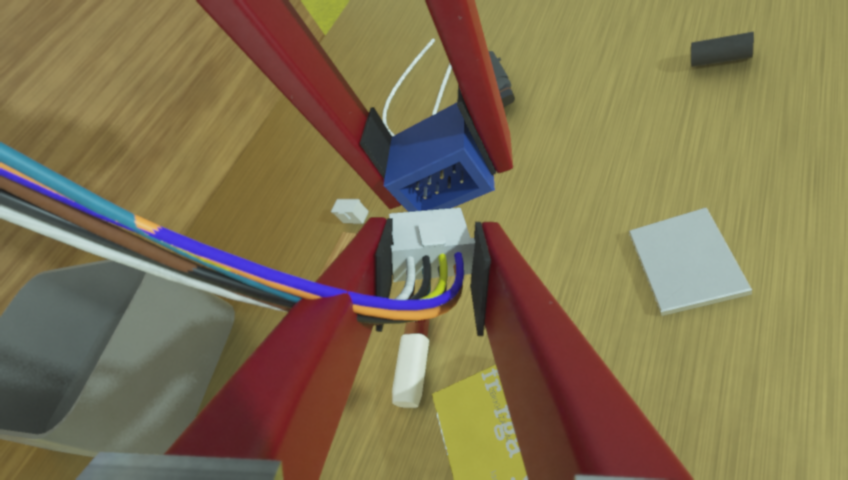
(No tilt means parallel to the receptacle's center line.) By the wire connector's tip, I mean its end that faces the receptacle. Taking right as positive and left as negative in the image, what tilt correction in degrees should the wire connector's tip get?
11°
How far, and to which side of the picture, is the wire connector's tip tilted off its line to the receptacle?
11° to the left
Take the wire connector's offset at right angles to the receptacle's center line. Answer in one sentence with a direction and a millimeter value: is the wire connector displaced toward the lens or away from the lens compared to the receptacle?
It is displaced 5.7 mm away from the lens.
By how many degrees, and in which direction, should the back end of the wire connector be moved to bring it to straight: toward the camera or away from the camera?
6°, away from the camera
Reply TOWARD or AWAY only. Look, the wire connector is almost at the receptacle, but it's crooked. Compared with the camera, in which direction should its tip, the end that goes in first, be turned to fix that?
TOWARD
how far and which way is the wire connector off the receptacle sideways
3.4 mm left
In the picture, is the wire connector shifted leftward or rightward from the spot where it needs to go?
It's shifted leftward.
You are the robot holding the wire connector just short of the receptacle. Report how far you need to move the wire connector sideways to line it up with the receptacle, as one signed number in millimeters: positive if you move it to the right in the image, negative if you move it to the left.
+3.4 mm
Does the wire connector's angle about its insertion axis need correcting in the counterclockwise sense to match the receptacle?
Yes.
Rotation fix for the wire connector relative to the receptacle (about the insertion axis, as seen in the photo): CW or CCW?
CCW
